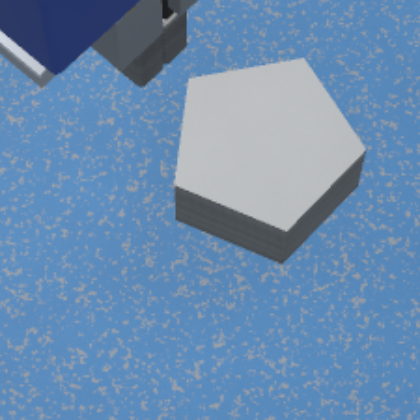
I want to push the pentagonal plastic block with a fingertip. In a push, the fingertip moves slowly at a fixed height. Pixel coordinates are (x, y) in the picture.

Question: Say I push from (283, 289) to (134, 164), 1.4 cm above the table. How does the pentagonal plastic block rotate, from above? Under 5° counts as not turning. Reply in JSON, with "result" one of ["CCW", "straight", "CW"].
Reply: {"result": "CW"}
